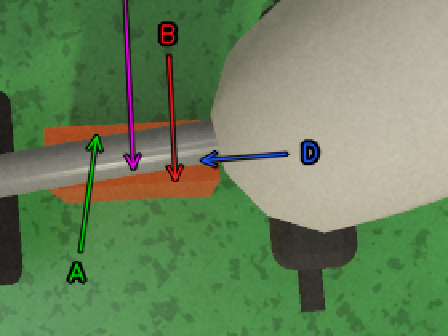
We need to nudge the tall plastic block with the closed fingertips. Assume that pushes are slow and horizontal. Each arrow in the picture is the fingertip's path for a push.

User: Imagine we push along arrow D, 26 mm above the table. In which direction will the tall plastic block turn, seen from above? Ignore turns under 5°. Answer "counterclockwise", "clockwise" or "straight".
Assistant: straight
